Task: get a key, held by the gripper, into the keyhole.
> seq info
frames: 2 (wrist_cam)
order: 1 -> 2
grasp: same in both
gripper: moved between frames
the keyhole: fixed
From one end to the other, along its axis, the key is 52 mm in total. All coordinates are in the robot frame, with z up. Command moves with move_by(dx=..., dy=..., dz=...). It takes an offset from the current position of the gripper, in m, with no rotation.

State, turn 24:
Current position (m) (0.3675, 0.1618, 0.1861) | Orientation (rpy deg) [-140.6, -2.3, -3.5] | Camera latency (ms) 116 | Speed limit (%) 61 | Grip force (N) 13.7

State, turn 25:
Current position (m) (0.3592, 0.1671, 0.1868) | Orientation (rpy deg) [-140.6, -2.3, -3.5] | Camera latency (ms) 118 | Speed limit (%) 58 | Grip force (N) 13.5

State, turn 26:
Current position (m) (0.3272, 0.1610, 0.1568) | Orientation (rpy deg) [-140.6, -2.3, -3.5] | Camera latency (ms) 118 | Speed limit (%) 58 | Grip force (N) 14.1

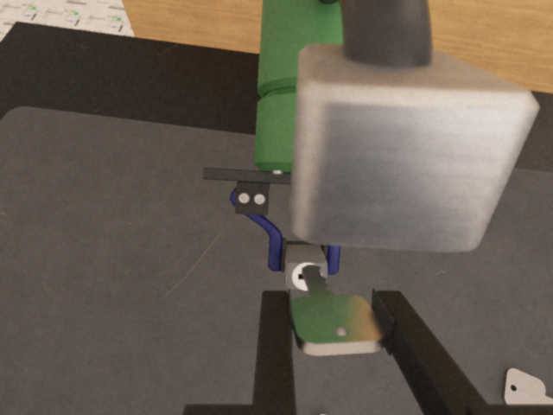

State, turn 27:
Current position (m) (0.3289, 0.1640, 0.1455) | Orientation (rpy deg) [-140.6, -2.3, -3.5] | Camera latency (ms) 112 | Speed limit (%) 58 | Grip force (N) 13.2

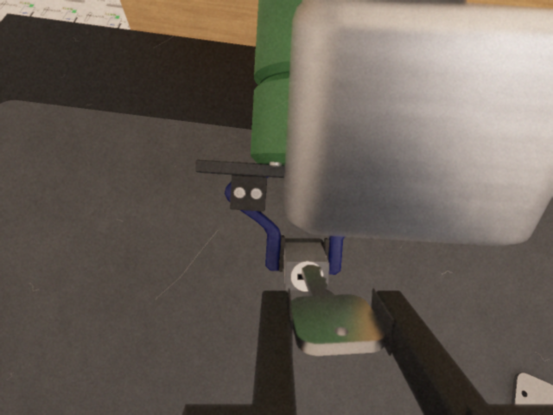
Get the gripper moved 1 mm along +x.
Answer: move_by(dx=0.0010, dy=0.0000, dz=0.0000)

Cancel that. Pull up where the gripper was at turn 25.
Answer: (0.3592, 0.1671, 0.1868)
